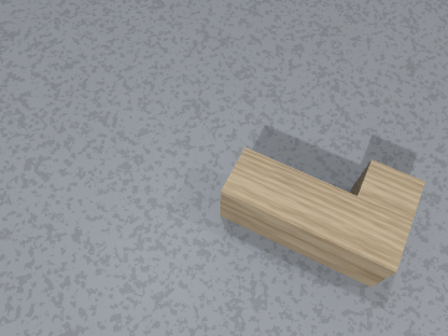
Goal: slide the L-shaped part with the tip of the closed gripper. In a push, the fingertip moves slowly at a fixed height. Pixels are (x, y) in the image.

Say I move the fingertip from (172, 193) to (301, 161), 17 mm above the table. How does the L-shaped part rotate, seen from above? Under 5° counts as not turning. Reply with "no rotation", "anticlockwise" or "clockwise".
clockwise

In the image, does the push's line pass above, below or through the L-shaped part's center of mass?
Above it

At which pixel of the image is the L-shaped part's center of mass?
(323, 214)

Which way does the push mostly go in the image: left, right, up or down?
right
